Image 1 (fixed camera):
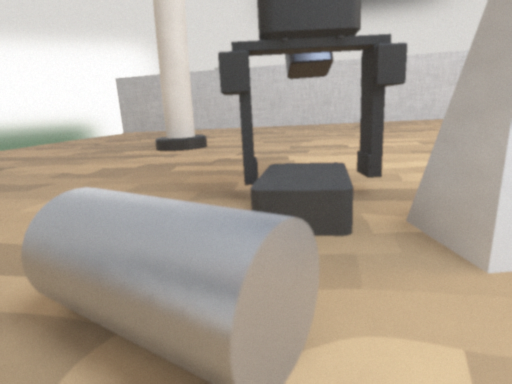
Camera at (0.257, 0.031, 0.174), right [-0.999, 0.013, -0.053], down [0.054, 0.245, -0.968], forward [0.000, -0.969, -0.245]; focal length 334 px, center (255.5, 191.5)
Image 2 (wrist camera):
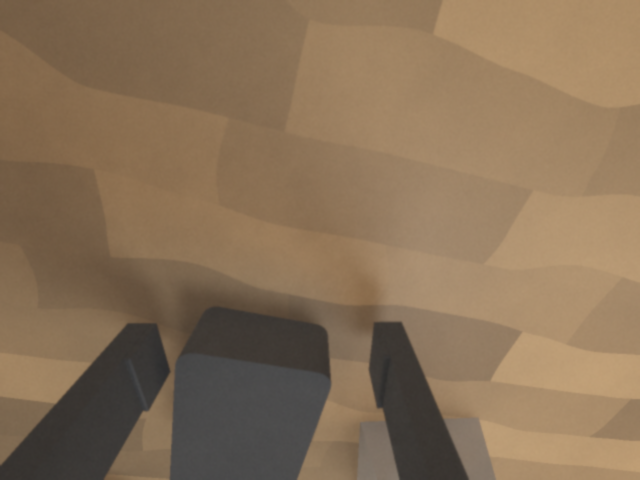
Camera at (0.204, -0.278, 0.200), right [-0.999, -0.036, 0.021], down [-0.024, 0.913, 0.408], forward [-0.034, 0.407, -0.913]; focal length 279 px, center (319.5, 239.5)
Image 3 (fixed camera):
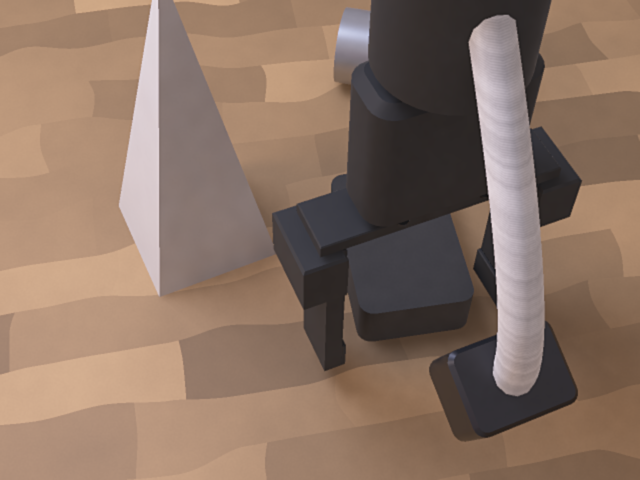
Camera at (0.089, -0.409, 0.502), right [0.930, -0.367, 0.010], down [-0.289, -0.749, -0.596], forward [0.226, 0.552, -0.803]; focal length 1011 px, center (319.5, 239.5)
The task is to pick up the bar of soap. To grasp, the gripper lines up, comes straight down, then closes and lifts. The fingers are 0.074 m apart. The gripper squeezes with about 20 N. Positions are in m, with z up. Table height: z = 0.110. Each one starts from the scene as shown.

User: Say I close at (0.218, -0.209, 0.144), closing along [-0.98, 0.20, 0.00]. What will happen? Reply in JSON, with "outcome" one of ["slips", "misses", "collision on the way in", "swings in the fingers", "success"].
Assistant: {"outcome": "misses"}

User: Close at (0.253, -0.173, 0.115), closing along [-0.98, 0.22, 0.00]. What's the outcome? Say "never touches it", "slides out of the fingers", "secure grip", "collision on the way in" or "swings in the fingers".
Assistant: collision on the way in

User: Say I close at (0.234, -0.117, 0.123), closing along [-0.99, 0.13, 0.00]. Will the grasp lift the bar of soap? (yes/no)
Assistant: no

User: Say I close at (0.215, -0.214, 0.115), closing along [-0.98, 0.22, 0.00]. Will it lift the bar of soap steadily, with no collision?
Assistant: No.
